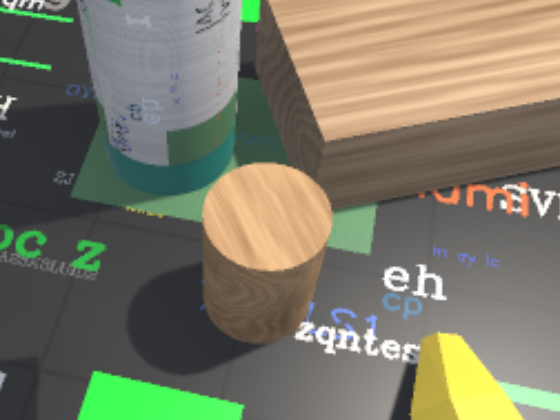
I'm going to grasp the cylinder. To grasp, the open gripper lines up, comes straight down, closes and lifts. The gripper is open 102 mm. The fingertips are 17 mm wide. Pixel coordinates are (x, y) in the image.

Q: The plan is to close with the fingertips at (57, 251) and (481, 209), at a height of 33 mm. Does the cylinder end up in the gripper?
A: Yes.
